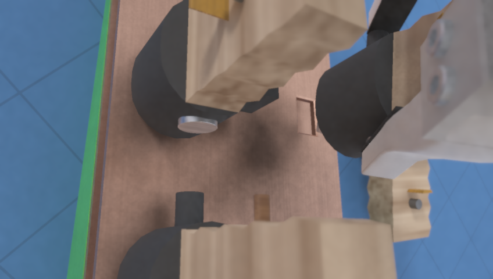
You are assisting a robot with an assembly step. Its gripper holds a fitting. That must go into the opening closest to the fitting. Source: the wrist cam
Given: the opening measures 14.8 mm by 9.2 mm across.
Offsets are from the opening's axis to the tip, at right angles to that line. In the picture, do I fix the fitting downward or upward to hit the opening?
Fix it upward in the picture.
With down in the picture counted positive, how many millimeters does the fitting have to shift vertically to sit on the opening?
-4.6 mm
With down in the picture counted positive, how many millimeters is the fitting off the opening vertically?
4.6 mm
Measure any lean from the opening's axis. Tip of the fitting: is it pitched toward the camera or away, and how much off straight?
Away, 2°
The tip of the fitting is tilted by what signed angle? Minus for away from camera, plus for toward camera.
-2°
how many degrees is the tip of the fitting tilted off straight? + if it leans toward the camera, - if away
-2°
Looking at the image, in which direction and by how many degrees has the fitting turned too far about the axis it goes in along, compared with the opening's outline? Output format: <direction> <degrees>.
clockwise 12
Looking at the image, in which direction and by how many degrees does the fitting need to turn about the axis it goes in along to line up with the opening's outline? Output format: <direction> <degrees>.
counterclockwise 12
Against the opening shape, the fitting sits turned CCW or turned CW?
CW
